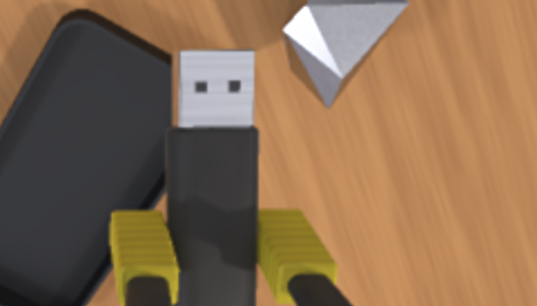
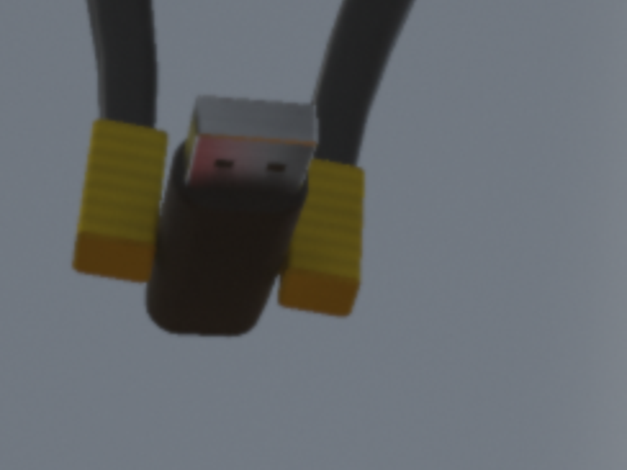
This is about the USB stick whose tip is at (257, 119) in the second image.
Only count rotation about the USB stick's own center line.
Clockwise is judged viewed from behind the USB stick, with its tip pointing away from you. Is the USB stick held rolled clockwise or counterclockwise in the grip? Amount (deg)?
7° clockwise
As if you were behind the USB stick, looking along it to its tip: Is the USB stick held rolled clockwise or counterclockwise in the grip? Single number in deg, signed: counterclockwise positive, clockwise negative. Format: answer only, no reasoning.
-7
